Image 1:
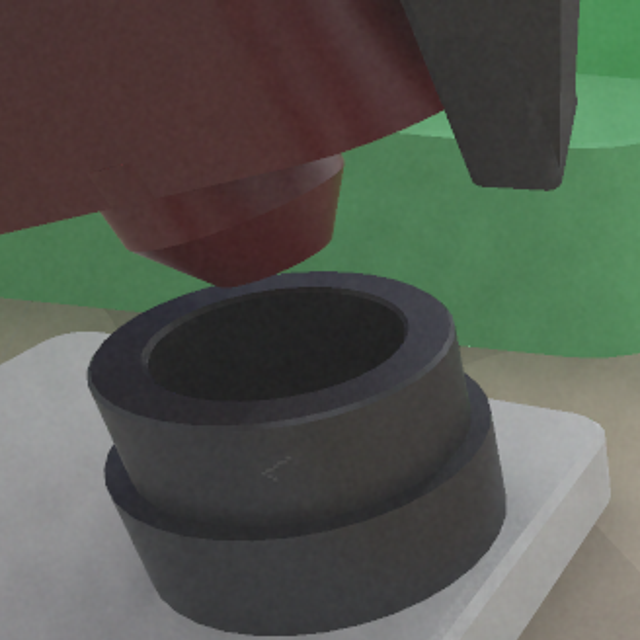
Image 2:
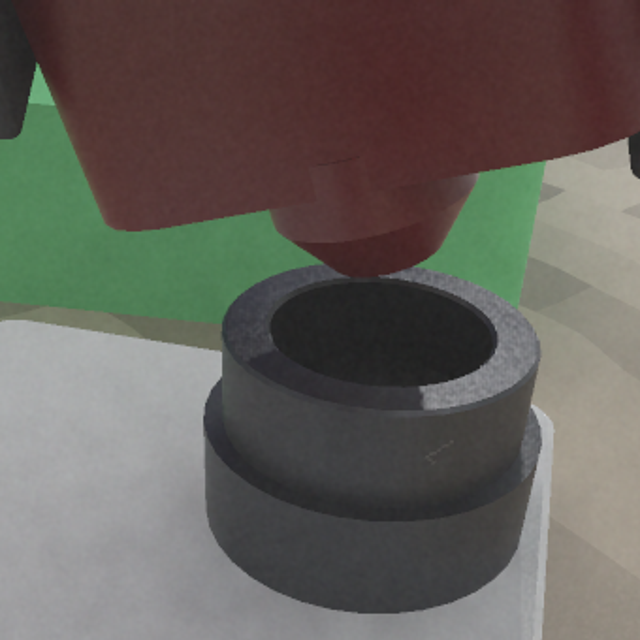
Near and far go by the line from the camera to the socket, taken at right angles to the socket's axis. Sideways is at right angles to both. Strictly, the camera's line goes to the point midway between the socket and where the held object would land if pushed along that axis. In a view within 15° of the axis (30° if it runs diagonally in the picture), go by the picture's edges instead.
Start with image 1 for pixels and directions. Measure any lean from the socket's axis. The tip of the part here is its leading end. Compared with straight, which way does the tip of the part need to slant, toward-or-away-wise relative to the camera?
Away from the camera

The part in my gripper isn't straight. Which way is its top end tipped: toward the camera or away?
Away from the camera.

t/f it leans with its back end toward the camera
false

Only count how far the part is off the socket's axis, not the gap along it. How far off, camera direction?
2.5 mm too far from the camera.

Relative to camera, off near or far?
Far

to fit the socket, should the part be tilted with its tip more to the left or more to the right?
left

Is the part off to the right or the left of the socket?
It's off to the right.

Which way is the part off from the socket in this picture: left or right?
right

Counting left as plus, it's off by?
-1.5 mm
